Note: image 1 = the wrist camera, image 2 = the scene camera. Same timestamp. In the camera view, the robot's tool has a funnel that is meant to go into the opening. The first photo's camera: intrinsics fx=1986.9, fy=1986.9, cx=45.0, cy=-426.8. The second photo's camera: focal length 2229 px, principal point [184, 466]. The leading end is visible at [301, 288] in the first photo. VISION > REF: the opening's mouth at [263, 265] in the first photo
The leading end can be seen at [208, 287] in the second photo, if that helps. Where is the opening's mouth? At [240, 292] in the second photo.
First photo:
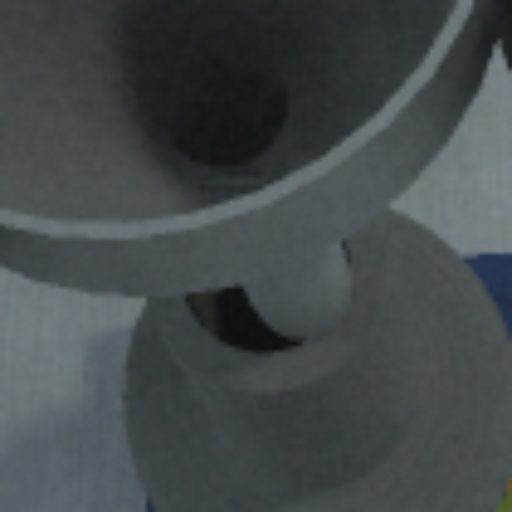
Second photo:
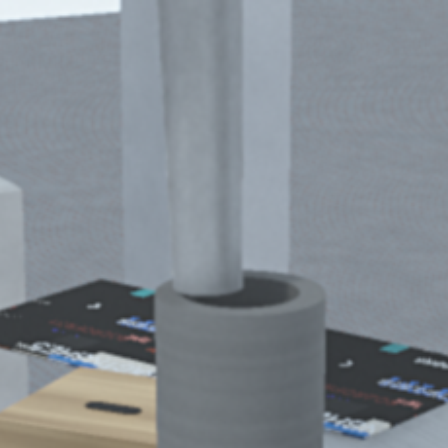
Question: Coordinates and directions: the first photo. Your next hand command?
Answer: Tilt the funnel's tail end 2° away from the viewer, pivoting on its leading end. Move the funnel 2 mm to the left and 3 mm away from the viewer. Then push it straight in.
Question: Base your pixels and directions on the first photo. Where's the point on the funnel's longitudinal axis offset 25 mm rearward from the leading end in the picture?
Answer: [260, 191]
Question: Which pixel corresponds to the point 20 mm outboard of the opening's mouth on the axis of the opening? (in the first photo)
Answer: [226, 180]
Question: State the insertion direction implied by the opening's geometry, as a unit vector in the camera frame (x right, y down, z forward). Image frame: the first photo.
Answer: [0.24, 0.61, 0.75]
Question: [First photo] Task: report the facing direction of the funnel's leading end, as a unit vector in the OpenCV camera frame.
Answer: [0.23, 0.58, 0.78]
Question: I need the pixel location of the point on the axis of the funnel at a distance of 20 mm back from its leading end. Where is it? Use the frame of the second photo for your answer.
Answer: [203, 132]
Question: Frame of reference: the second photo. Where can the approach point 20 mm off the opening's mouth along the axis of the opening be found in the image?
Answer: [240, 138]
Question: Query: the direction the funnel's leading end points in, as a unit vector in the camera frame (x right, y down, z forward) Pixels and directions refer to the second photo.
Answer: [0.03, 0.95, 0.31]
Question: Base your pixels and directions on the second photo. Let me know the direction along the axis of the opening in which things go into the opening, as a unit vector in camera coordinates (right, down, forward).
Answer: [0.01, 0.94, 0.34]
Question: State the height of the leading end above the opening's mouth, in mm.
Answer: 1
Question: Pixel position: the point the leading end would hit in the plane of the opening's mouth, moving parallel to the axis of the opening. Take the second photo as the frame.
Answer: [208, 291]
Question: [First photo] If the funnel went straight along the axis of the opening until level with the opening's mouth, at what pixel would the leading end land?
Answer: [302, 290]
